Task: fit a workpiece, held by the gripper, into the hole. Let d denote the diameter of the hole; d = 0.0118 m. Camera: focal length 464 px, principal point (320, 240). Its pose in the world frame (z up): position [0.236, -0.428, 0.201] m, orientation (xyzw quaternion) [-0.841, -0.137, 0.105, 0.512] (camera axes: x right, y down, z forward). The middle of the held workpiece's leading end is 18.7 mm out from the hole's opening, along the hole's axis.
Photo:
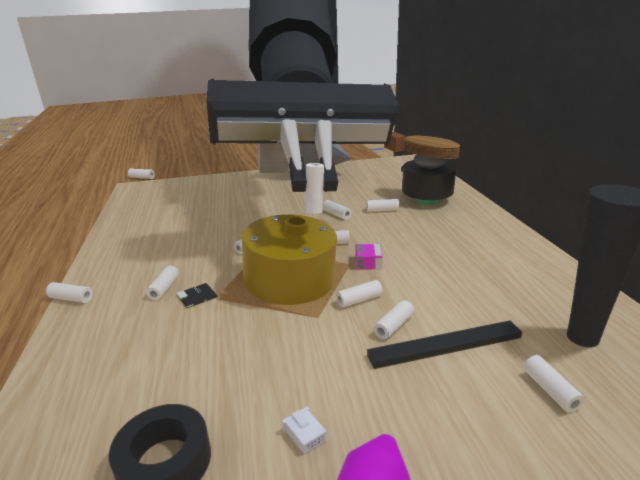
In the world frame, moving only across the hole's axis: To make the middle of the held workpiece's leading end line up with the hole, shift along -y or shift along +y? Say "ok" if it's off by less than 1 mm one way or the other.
+y
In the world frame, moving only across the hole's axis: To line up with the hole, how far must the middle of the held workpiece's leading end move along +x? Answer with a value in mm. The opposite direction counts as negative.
-18
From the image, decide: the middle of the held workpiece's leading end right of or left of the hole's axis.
Right
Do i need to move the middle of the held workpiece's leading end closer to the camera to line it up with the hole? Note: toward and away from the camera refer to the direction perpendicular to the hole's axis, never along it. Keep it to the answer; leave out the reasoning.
No
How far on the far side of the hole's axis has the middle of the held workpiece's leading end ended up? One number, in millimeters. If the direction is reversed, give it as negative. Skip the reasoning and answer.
-22
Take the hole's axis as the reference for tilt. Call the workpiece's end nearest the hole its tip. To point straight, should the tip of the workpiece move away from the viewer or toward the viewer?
away
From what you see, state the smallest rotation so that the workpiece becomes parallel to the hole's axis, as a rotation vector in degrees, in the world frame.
[8, 4, -1]
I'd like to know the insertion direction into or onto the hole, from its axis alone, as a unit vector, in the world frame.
[-0.09, 0.00, -1.00]
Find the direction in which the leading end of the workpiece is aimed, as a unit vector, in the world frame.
[-0.02, -0.13, -0.99]
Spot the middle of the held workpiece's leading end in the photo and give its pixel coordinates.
(313, 211)
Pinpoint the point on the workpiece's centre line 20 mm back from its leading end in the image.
(314, 180)
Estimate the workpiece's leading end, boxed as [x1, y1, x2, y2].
[305, 208, 322, 213]
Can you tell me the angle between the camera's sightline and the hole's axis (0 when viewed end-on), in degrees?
64
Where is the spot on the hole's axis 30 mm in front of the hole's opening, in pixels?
(298, 181)
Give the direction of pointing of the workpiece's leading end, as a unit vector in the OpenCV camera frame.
[-0.03, 0.94, 0.35]
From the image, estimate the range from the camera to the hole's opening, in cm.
32.8 cm
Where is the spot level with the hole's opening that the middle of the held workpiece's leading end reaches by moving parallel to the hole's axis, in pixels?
(312, 236)
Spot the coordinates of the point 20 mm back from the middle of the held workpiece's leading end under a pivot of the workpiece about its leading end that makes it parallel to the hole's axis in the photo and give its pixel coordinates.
(315, 182)
